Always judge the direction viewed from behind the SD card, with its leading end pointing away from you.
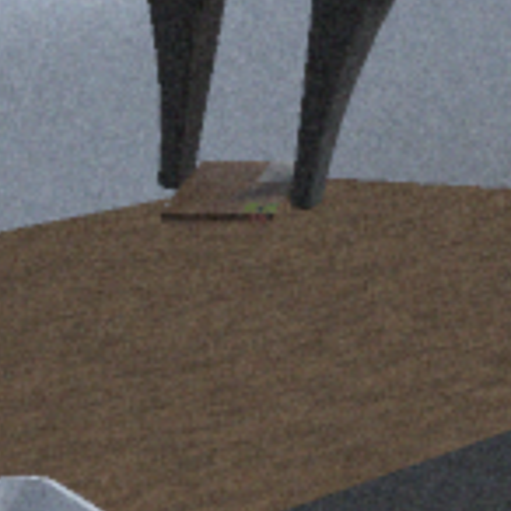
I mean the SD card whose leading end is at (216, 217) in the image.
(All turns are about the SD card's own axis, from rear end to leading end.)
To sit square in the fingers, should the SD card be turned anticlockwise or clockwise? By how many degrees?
Anticlockwise, 8°
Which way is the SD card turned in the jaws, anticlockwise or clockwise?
Clockwise
